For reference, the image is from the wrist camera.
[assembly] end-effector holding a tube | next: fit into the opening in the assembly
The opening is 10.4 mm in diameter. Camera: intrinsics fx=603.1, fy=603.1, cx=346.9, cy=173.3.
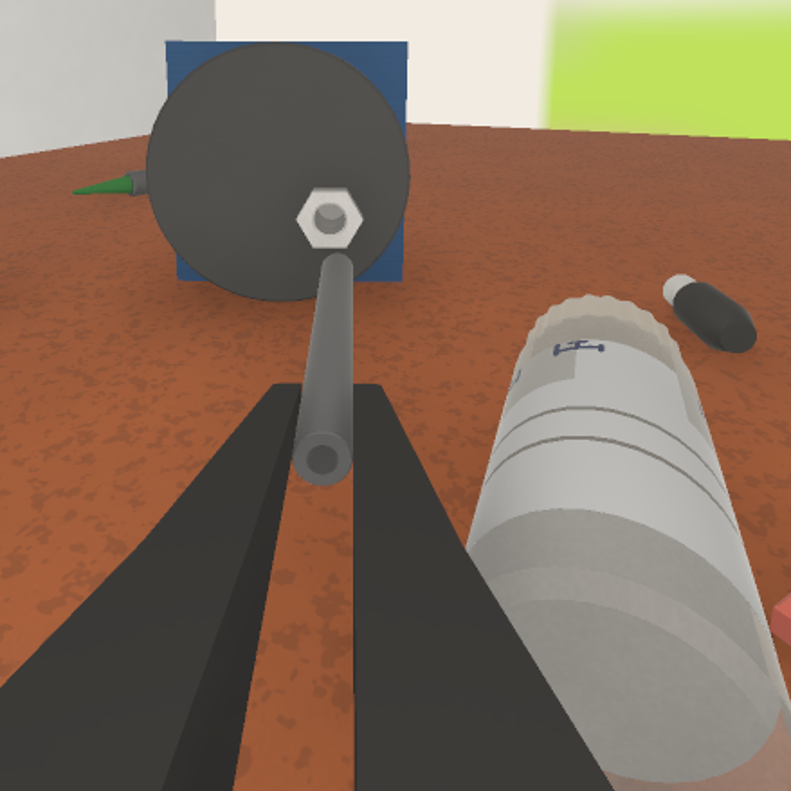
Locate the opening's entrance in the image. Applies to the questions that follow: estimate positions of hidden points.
(329, 220)
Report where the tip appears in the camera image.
(337, 268)
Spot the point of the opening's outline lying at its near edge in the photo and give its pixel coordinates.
(331, 204)
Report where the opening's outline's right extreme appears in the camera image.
(345, 221)
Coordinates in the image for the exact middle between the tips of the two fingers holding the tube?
(327, 391)
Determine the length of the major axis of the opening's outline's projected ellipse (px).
32
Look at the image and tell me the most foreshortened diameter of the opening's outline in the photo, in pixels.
31
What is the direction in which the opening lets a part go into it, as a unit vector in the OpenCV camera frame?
[0.01, -0.18, 0.98]
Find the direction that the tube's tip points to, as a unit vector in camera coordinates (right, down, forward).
[0.01, -0.17, 0.98]
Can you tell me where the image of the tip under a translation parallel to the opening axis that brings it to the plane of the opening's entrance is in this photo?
(338, 260)
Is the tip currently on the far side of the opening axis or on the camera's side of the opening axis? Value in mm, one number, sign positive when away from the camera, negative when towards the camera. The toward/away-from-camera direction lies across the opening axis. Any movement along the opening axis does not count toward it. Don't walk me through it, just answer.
13.6
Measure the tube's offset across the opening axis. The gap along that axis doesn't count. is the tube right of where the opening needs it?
yes
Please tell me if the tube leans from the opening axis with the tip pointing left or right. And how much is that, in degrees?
0°
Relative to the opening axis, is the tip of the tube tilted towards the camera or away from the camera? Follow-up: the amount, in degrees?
1° away
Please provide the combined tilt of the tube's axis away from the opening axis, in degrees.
1
